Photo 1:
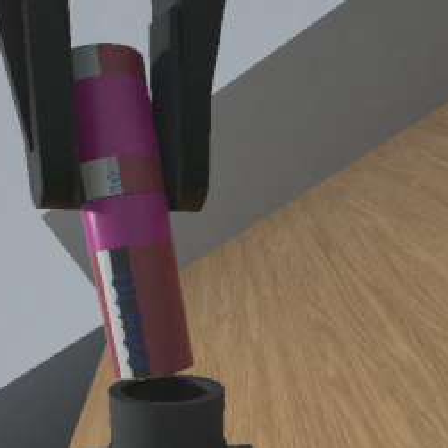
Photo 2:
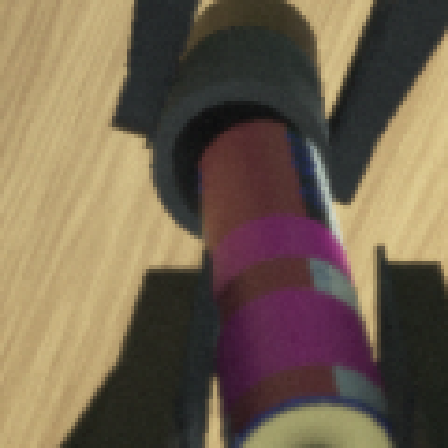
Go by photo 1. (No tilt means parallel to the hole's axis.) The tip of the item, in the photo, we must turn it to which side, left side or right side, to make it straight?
left
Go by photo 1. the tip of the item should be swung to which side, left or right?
left
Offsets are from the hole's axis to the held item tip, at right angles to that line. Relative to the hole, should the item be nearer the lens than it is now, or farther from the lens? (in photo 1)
Farther
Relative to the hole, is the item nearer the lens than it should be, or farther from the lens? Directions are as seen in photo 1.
Nearer
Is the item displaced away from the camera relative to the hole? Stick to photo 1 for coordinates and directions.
No
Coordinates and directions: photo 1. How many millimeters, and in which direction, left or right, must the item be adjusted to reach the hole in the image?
2.1 mm, right
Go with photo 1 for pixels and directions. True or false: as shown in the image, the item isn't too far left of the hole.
False
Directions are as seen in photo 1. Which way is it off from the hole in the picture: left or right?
Left
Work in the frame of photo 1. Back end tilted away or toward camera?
away
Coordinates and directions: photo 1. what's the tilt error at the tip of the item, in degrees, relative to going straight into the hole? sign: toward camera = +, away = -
+7°
